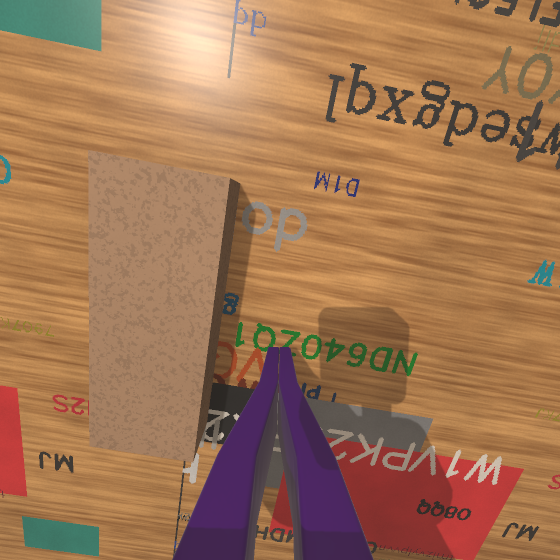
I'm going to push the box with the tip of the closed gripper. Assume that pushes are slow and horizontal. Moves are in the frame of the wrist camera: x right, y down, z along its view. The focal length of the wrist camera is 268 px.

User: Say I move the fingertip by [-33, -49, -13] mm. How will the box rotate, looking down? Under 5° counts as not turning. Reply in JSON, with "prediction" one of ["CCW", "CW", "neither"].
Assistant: {"prediction": "CCW"}
